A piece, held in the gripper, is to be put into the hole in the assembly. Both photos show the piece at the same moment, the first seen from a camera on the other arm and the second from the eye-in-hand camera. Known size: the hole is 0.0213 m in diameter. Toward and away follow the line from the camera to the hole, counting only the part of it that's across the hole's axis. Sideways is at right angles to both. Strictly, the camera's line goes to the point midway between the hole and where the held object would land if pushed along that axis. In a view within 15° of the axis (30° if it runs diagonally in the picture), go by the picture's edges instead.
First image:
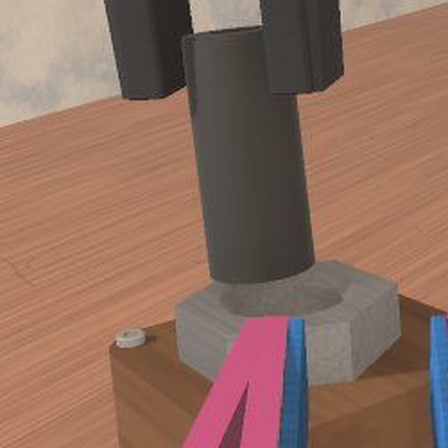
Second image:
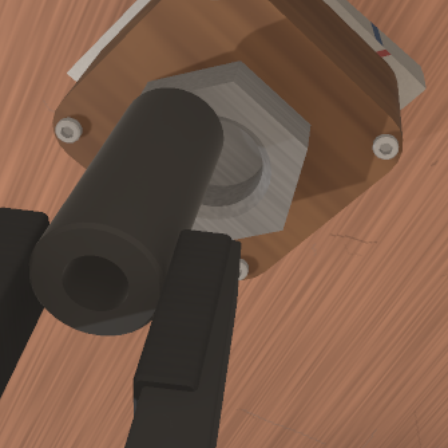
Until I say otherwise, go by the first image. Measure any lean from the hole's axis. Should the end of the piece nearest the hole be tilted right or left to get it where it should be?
left
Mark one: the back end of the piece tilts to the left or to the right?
left
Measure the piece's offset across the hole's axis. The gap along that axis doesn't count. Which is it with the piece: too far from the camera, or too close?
Too far from the camera, 11 mm.
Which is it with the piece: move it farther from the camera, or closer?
Move it closer to the camera, 11 mm.
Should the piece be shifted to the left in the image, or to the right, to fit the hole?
It should be shifted to the right.
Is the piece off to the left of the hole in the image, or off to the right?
It's off to the left.
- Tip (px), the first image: [262, 266]
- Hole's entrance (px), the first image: [286, 293]
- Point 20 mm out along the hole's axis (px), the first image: [277, 189]
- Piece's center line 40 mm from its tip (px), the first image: [239, 66]
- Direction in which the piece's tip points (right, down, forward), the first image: [0.11, 0.99, 0.10]
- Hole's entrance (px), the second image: [211, 168]
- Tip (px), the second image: [172, 134]
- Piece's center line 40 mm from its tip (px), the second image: [110, 254]
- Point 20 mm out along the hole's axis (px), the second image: [192, 224]
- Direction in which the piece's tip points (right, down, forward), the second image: [0.08, -0.39, 0.92]
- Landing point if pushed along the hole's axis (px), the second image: [175, 128]
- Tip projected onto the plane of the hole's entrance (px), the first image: [263, 278]
